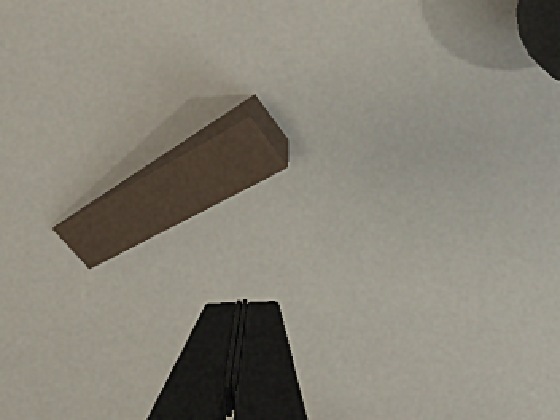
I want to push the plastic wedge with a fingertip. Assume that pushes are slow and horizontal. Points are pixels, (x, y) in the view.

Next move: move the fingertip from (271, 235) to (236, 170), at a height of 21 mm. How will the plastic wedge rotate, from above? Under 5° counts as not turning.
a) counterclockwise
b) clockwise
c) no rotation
a
